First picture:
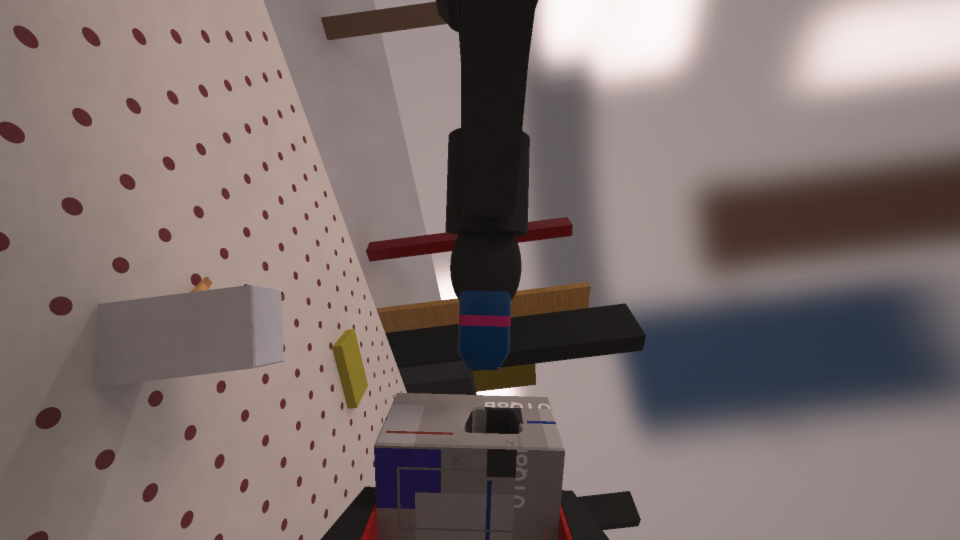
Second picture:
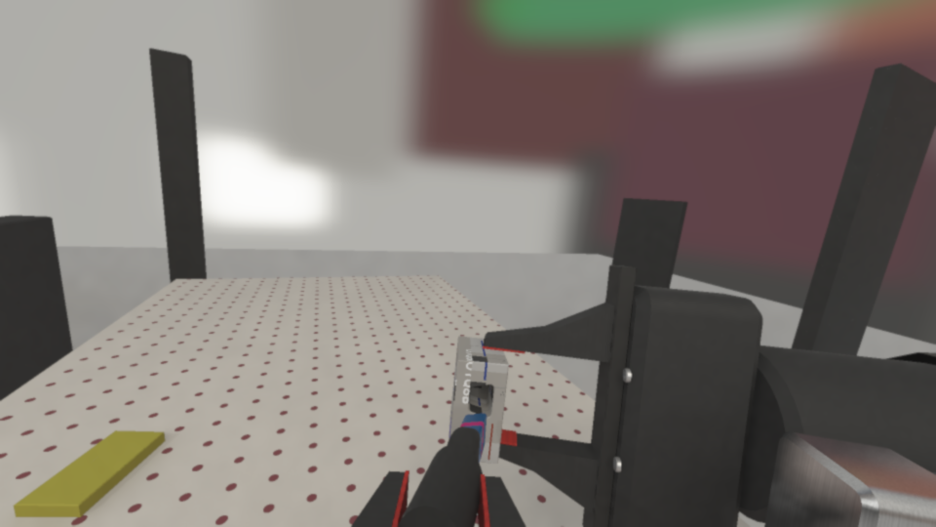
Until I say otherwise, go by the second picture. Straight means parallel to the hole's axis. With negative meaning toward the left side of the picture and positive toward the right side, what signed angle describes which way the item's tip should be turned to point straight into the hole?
-13°
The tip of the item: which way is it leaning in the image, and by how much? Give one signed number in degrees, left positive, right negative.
-13°
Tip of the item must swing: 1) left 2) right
1
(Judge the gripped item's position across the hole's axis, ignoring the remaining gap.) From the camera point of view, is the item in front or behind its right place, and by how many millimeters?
Behind, 1.9 mm
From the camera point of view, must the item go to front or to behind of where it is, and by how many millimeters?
To front, 1.9 mm
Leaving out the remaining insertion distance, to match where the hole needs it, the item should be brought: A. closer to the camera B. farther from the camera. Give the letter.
A
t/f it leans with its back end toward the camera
true
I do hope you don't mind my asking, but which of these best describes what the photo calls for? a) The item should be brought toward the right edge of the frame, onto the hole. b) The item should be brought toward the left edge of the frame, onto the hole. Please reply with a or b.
a
